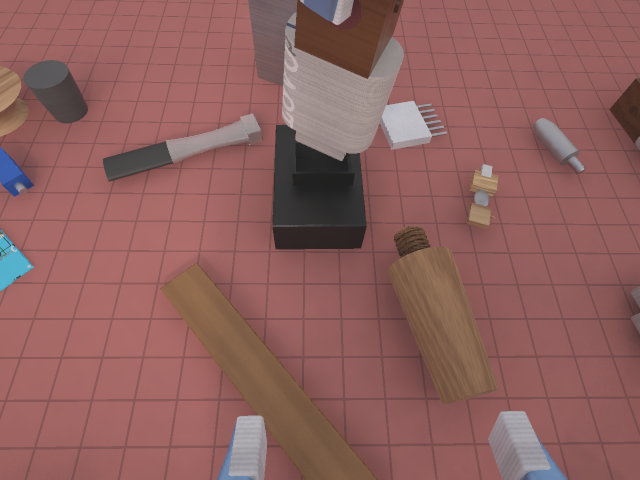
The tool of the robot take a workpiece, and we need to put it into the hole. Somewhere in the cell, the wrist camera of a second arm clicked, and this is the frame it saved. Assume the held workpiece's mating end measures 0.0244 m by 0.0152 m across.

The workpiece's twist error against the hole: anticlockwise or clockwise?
The twist error is clockwise.

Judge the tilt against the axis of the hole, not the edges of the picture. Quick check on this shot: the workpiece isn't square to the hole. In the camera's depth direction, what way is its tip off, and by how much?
Away from the camera, 4.7°

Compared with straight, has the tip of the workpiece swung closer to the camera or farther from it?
farther

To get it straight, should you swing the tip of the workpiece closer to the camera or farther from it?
closer

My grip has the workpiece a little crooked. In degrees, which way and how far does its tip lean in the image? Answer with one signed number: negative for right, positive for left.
5.2°

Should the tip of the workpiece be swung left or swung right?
It should be swung right.
